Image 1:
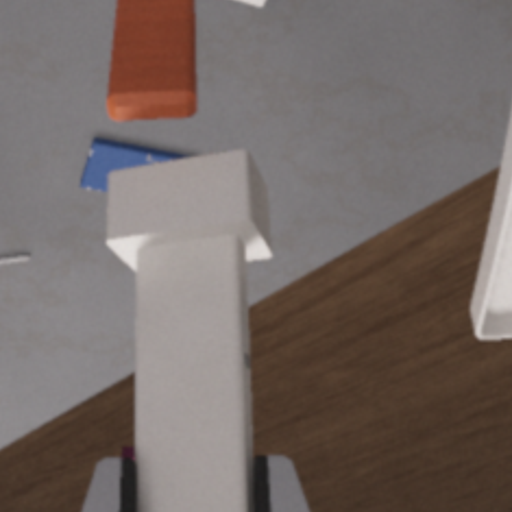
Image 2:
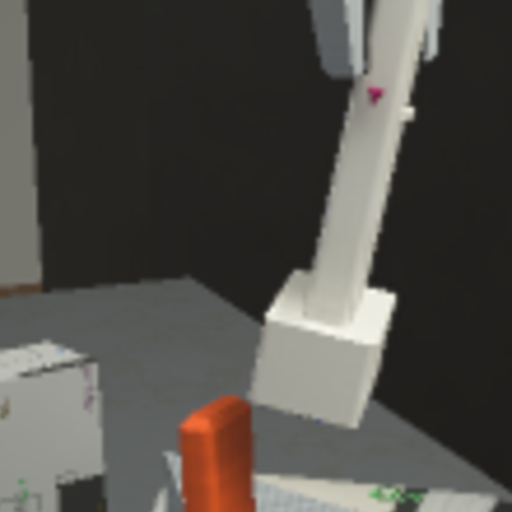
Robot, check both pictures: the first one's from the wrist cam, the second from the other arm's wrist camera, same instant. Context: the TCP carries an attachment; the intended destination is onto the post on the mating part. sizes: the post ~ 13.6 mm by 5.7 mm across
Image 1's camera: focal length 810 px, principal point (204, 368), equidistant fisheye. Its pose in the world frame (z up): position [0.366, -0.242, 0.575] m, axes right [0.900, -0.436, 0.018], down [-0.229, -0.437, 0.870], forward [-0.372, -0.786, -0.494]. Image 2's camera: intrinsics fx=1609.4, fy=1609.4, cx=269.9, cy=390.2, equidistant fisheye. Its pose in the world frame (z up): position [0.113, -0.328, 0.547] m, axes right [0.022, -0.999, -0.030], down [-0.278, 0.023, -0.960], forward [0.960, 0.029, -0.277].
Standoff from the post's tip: 0.26 cm
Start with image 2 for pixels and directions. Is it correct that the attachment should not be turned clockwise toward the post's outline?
No
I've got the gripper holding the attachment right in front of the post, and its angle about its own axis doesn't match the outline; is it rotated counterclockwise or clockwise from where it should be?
It's rotated 15.3° counterclockwise from where it should be.
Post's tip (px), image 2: (215, 406)
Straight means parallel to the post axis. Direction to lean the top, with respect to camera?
Away from the camera.
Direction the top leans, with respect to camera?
Toward the camera.
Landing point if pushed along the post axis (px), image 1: (189, 168)
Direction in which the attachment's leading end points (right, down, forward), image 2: [-0.20, 0.90, 0.38]
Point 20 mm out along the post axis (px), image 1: (148, 212)
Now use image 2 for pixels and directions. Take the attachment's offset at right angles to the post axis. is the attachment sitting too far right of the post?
yes
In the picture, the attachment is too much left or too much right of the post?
Too much right
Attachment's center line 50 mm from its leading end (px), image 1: (194, 498)
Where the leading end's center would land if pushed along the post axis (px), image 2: (315, 405)
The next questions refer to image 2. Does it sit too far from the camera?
No.
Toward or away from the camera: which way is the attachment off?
Toward the camera
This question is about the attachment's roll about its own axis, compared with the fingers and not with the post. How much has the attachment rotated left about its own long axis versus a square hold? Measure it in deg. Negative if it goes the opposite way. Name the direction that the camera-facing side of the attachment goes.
-17.2
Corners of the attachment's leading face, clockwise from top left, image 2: (277, 347), (377, 372), (356, 431), (246, 403)
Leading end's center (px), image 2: (315, 387)
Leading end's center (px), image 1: (189, 180)
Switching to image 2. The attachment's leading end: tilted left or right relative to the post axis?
Left
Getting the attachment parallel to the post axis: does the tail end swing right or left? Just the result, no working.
Left
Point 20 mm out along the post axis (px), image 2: (209, 263)
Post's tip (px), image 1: (151, 112)
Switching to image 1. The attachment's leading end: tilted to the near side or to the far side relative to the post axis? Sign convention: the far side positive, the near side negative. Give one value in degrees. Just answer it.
-14.7
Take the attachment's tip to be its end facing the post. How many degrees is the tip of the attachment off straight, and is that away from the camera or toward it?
14.7°, toward the camera
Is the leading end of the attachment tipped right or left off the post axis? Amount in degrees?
Left, 0.7 degrees
